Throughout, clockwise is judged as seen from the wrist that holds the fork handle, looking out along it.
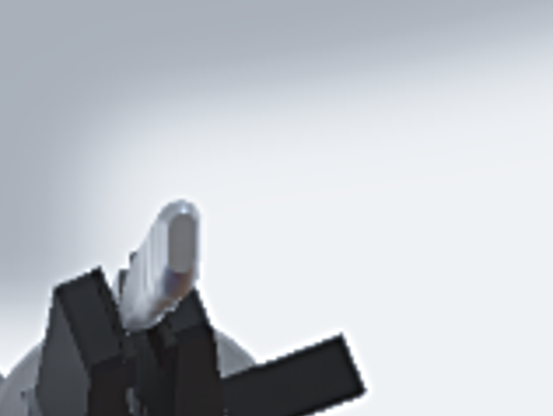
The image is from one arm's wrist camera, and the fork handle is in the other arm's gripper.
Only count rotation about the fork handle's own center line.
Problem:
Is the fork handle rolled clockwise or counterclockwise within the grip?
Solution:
Counterclockwise
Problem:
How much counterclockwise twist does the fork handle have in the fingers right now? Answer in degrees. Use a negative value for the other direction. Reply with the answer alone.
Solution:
21
